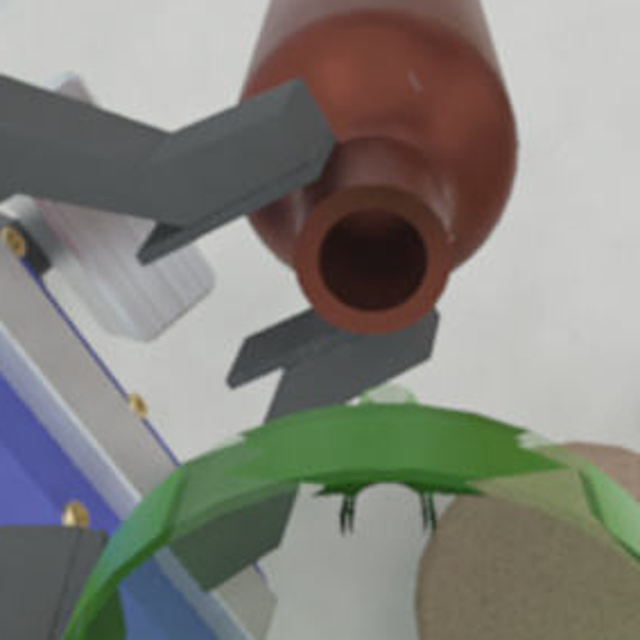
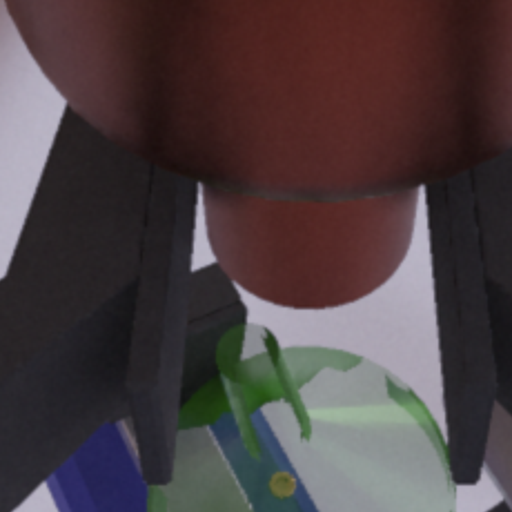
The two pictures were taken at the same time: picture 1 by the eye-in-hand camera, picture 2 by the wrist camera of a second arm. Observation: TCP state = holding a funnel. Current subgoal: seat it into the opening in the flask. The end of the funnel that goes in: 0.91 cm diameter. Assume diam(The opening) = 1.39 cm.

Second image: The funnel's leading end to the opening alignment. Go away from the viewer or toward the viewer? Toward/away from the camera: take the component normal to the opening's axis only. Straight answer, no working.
away
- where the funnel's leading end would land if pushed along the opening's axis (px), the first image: [387, 310]
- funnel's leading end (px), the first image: [388, 413]
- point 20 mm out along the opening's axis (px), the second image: [308, 312]
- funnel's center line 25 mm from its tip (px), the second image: [275, 428]
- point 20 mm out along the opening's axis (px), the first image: [372, 332]
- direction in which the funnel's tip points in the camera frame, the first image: [0.03, -0.46, 0.89]
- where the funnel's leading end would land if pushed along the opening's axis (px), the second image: [239, 230]
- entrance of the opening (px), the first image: [372, 261]
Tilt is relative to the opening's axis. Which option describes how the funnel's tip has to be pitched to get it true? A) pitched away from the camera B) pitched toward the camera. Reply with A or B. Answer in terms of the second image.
A
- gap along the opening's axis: 27 mm
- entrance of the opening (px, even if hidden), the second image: [309, 215]
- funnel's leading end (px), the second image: [247, 353]
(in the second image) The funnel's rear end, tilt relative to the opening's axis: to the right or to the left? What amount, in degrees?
7 degrees right
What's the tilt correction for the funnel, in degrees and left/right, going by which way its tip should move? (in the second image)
7° right
